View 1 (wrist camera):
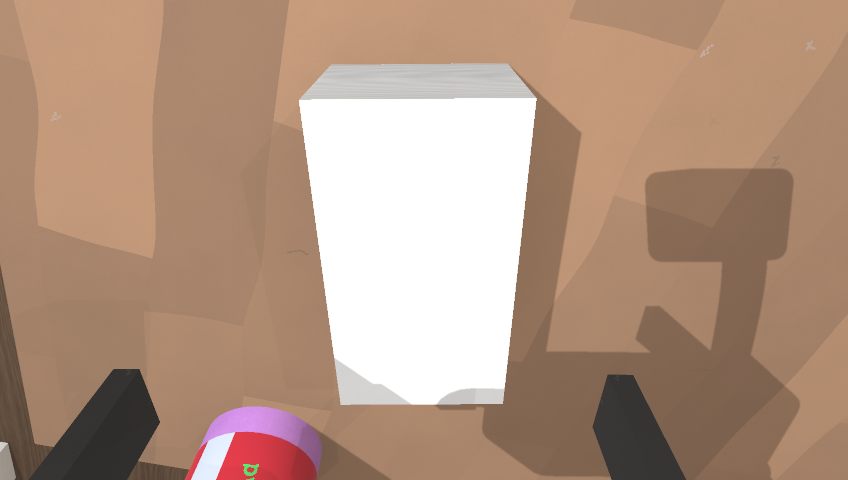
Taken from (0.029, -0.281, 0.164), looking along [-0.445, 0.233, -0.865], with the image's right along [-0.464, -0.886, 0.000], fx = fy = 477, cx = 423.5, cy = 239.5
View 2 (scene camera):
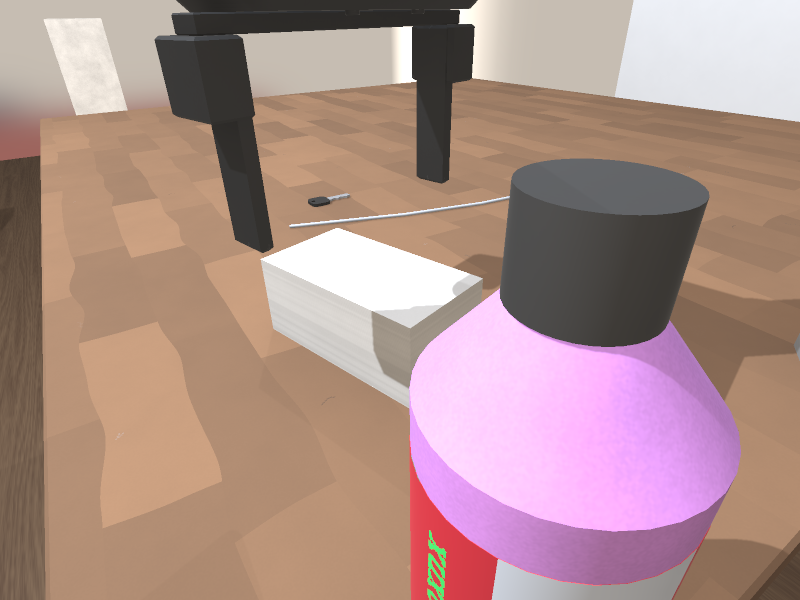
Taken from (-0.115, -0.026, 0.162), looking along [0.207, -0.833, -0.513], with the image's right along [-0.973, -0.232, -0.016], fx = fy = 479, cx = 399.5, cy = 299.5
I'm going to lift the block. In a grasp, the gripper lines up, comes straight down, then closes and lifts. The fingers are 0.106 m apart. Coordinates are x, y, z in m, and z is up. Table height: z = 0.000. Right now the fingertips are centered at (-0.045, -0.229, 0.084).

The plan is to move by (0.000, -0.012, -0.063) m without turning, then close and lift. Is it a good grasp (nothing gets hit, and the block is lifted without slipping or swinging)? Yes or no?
Yes

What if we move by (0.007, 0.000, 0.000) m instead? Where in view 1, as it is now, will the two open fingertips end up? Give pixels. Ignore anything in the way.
(130, 373) and (588, 378)

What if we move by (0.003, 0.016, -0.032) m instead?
(158, 320) and (511, 325)

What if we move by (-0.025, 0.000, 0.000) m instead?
(222, 452) and (626, 456)

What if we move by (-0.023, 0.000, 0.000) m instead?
(216, 447) and (624, 451)

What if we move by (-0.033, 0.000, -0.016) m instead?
(258, 419) and (614, 423)
